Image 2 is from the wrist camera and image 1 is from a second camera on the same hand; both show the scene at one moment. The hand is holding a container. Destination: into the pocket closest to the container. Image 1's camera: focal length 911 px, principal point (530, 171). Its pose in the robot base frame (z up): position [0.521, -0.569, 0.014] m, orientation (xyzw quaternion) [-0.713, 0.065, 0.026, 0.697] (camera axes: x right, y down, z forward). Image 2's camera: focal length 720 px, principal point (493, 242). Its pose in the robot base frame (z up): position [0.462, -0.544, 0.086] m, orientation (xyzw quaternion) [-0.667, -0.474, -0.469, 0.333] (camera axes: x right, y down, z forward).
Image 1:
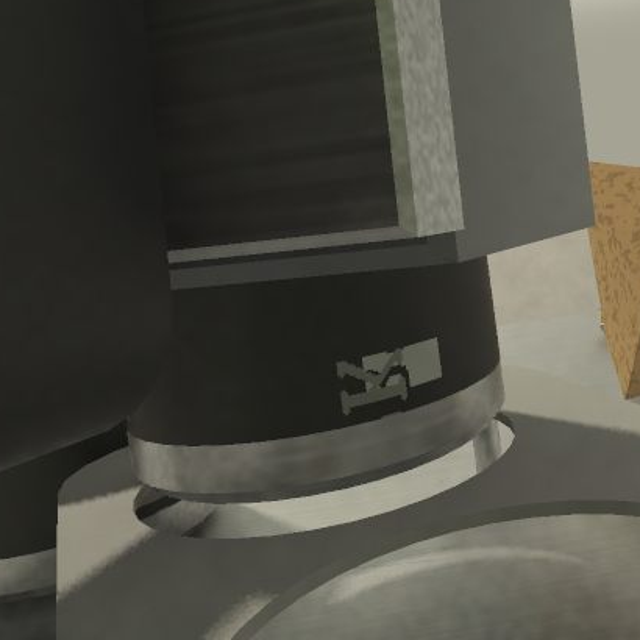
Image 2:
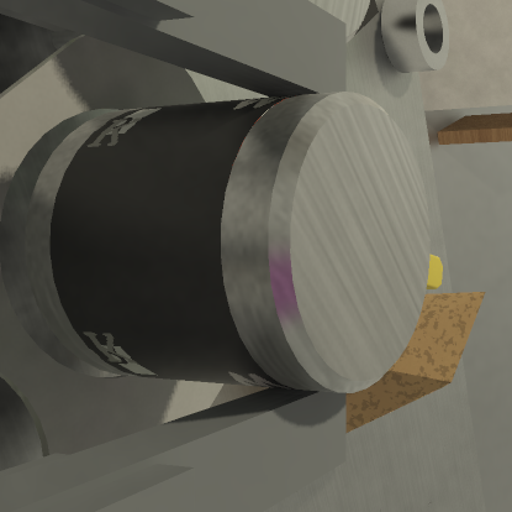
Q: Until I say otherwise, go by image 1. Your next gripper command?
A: It's lined up and straight, so slide it straight in.
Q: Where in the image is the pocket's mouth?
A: (332, 456)
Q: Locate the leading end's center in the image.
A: (329, 435)
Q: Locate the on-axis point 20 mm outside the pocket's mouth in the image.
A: (312, 308)
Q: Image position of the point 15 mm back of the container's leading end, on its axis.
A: (313, 325)
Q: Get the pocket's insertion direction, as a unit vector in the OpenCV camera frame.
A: [0.13, 0.99, 0.03]
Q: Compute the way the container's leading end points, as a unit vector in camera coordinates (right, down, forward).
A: [0.13, 0.99, 0.03]
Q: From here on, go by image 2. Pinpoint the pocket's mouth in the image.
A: (129, 243)
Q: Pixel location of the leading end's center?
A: (141, 242)
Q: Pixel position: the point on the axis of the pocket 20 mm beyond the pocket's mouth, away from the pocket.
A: (216, 243)
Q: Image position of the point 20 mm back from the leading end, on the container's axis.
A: (229, 242)
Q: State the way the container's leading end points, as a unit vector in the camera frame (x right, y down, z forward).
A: [-0.94, 0.00, 0.34]
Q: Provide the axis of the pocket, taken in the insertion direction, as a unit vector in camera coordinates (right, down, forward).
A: [-0.94, 0.00, 0.34]
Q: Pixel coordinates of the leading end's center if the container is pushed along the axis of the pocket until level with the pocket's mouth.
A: (129, 242)
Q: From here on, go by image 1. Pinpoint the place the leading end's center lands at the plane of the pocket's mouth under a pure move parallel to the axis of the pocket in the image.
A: (331, 456)
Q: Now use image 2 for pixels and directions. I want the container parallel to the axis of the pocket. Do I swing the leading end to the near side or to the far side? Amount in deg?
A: 0°
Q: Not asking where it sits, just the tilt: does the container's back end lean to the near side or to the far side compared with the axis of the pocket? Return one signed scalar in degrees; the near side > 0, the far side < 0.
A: 0
